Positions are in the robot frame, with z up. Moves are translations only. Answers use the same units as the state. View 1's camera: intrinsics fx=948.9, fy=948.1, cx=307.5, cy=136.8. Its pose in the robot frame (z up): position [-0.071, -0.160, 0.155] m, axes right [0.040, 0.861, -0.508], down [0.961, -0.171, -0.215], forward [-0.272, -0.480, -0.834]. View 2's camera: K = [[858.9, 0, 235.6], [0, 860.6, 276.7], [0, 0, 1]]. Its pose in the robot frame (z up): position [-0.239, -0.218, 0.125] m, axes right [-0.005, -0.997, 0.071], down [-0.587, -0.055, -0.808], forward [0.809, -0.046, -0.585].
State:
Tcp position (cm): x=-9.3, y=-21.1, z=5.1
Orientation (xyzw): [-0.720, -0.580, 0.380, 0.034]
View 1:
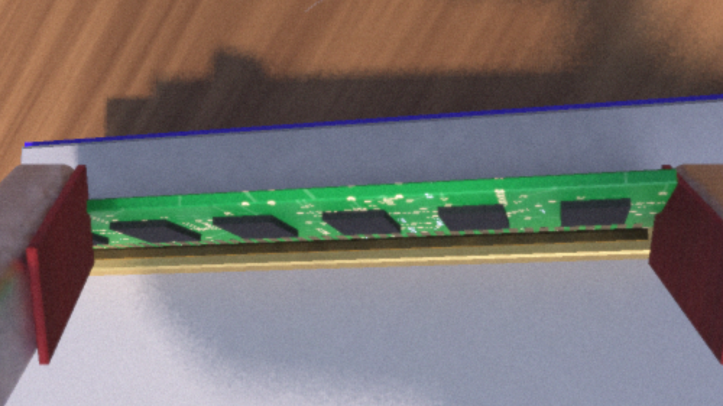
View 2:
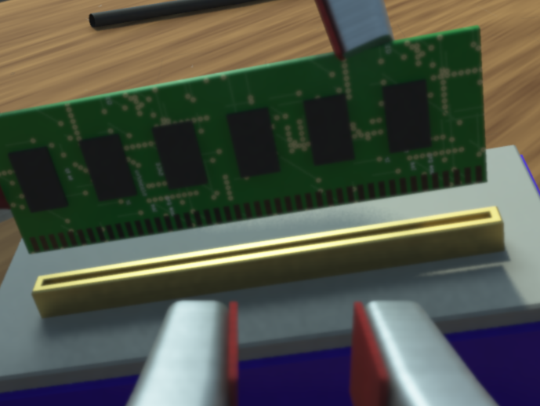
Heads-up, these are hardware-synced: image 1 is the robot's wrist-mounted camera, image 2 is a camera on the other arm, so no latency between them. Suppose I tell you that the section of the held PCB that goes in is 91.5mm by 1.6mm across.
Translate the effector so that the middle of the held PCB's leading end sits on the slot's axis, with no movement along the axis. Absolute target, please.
x=-9.3, y=-21.1, z=5.1
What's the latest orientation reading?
[-0.720, -0.580, 0.380, 0.034]
